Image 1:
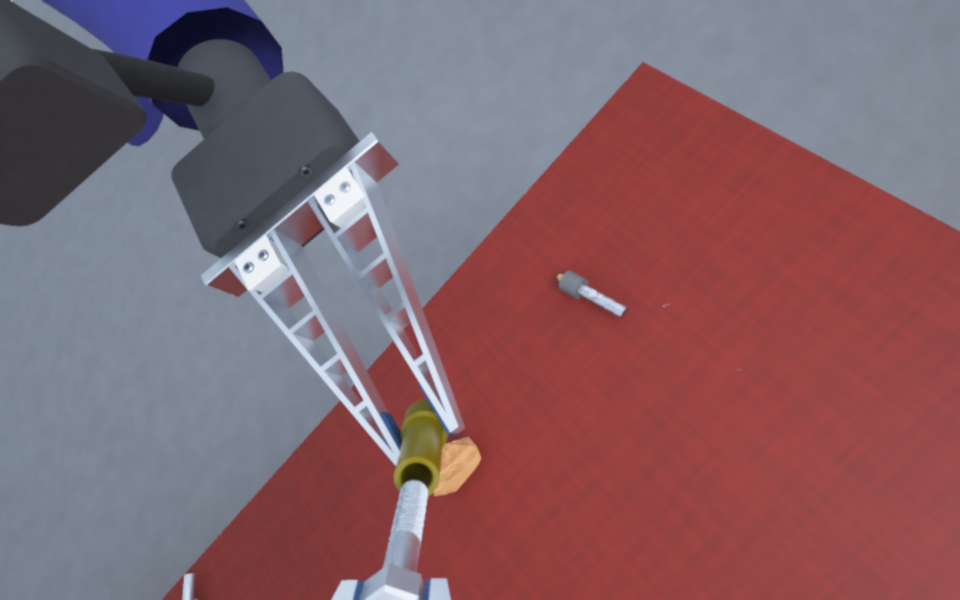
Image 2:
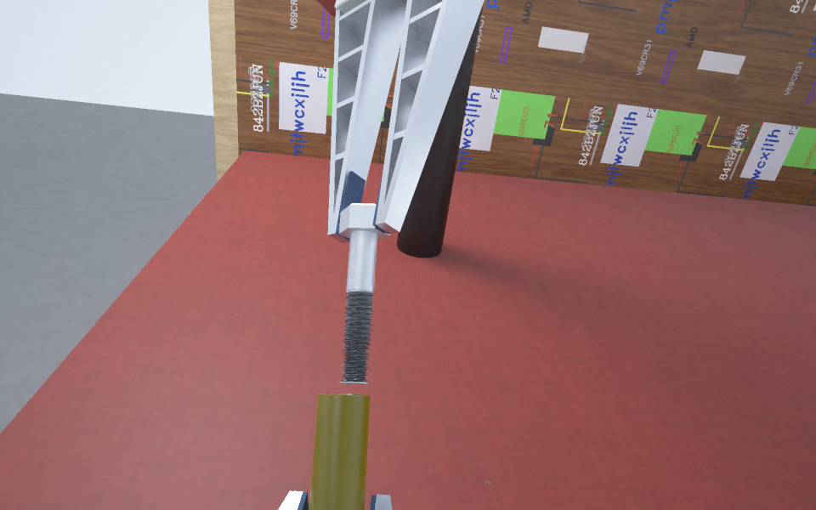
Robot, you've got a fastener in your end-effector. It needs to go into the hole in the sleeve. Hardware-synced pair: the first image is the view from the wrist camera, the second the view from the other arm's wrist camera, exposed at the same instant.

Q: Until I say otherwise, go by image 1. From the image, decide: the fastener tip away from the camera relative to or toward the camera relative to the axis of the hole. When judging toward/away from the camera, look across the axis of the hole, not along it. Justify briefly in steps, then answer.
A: Image 1: tip at (414, 491), hole at (416, 478)
Image 2: tip at (354, 383), hole at (344, 394)
Let g be the gap along the axis, d the offset away from image 1's camera, and s the offset to the right in image 1
s ≈ 0.0 mm
In image 1 it looks 3.8 mm out along the axis: 0.49 g + 0.87 d = 3.8
In image 2 it looks 2.7 mm out along the axis: 1.0 g + 0.02 d + 0.02 s = 2.7
Solving: g = 2.6 mm, d = 2.9 mm
Answer: away

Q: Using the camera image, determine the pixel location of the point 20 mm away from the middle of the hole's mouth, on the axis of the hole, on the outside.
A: (409, 517)

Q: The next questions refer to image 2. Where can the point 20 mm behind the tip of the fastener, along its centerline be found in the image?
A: (359, 307)

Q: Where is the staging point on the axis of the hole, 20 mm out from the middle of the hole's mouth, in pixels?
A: (349, 316)

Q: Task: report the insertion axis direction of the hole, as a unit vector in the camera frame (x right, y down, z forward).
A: [-0.03, 0.97, -0.26]

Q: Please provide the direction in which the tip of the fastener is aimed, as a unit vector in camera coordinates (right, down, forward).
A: [-0.04, 0.97, -0.25]

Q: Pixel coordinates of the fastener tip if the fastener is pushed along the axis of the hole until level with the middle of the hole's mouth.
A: (353, 394)

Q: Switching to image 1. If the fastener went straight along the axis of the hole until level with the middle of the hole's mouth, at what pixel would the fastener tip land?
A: (415, 487)
